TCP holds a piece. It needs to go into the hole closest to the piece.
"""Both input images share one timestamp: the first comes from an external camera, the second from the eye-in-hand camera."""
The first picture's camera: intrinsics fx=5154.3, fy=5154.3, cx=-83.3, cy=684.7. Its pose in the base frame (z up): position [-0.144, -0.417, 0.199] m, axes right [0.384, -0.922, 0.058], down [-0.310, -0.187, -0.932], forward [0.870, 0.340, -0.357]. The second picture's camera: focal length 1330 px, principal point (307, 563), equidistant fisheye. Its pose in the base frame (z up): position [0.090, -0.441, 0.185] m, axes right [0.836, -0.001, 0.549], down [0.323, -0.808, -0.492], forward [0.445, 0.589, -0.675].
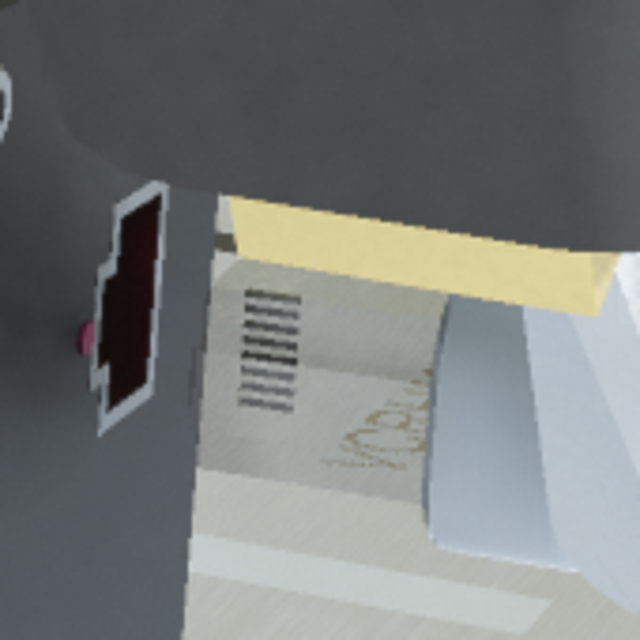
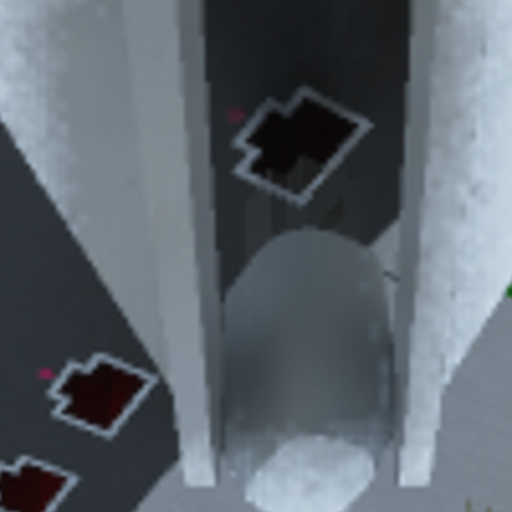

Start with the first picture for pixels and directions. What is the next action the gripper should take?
Roll the piece 2° clockwise, as seen from its rear end. Shift the piece 2.6 mm up in the image and 2.9 mm toward the camera. Then slide it straight in.
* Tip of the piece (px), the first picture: (217, 361)
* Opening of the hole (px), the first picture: (133, 302)
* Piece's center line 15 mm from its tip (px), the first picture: (456, 398)
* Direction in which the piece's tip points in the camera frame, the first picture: [-0.93, -0.17, 0.32]
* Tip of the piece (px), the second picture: (300, 201)
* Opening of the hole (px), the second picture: (302, 147)
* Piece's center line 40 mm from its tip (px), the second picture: (310, 477)
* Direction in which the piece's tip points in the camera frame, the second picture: [-0.03, -0.81, 0.59]
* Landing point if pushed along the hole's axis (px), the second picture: (300, 175)
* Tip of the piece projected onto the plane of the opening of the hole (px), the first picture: (140, 347)
